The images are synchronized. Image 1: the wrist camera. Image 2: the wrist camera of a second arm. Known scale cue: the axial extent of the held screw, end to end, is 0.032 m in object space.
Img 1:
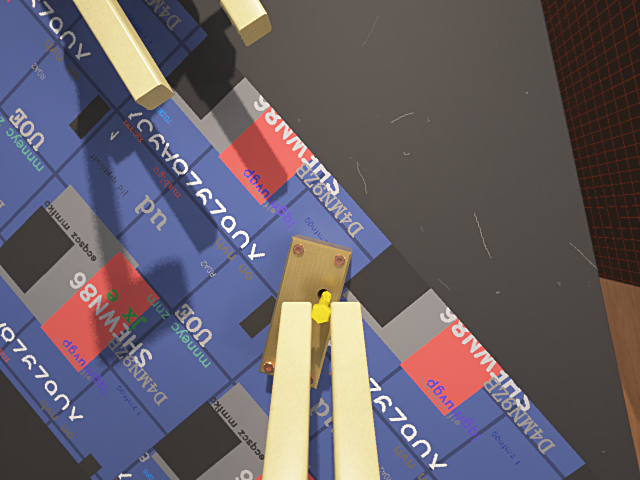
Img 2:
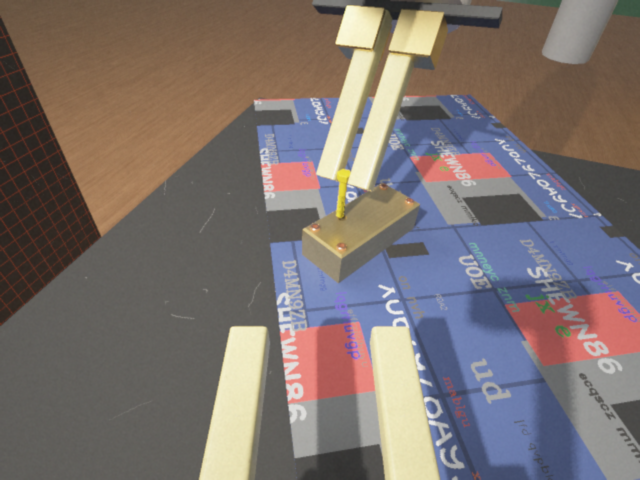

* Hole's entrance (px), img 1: x=323, y=294
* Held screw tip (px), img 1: x=326, y=295
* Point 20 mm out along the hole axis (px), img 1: x=319, y=305
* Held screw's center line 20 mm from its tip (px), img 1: x=323, y=306
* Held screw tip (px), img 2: x=340, y=215
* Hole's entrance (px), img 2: x=342, y=217
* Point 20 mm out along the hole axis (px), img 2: x=344, y=192
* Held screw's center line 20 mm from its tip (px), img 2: x=342, y=189
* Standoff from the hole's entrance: 1.1 mm
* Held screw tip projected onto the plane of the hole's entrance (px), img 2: x=339, y=216
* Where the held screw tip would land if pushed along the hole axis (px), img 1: x=326, y=295

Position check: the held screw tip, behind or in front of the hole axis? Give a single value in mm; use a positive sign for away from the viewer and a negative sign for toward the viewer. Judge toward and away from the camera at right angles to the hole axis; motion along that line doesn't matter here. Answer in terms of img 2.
0.9

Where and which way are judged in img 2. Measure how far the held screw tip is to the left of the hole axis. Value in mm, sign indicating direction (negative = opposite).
1.4

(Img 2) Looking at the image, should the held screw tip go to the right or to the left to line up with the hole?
Right

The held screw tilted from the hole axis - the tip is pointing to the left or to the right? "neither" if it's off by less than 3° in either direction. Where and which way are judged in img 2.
neither

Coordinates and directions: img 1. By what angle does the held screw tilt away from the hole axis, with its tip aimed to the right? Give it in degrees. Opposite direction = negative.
0
